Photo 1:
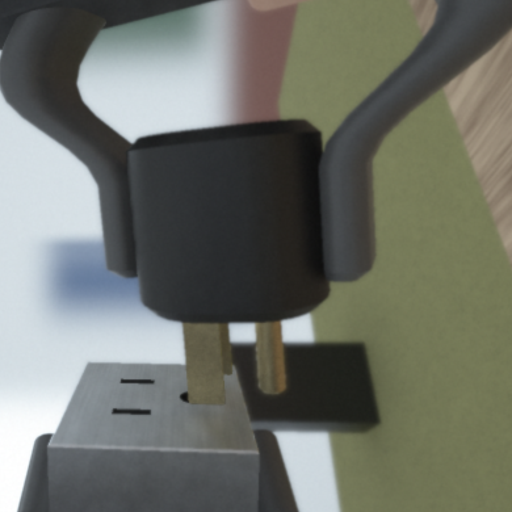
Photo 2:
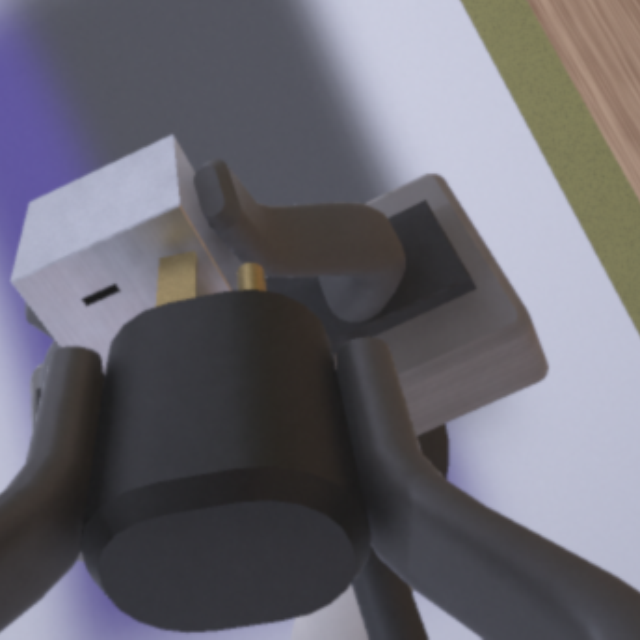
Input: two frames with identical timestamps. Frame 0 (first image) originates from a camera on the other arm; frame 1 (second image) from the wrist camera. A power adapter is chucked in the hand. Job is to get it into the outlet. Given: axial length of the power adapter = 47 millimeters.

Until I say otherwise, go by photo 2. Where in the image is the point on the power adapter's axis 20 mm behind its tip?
(220, 373)
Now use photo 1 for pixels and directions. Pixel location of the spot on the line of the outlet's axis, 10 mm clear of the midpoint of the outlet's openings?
(162, 344)
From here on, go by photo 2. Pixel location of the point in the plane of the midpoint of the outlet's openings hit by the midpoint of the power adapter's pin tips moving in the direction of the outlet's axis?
(216, 272)
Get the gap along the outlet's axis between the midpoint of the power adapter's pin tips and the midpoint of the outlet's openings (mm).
1.6
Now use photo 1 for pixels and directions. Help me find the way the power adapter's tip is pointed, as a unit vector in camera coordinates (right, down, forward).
[0.10, 0.99, 0.12]
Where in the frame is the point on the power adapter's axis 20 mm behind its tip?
(231, 283)
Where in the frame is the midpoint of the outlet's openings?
(162, 396)
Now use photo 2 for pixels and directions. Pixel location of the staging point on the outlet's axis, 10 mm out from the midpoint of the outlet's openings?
(144, 350)
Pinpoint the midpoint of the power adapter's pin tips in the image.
(216, 278)
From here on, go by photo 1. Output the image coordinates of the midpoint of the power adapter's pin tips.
(239, 388)
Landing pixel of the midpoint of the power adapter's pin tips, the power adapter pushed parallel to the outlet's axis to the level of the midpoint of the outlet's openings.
(239, 396)
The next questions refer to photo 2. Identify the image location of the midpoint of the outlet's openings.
(144, 308)
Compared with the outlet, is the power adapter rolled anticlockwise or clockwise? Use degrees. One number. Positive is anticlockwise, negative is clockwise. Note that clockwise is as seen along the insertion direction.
-11
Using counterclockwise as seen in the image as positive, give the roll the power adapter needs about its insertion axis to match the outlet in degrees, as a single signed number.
11
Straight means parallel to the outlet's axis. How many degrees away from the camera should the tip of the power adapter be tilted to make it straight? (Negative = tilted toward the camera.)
2°
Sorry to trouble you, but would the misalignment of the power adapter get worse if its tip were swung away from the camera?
No
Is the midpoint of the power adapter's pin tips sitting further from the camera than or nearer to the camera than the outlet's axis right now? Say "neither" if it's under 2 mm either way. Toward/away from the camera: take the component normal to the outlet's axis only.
Nearer
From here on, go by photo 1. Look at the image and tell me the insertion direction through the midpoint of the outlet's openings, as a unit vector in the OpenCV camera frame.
[0.01, 0.99, 0.12]
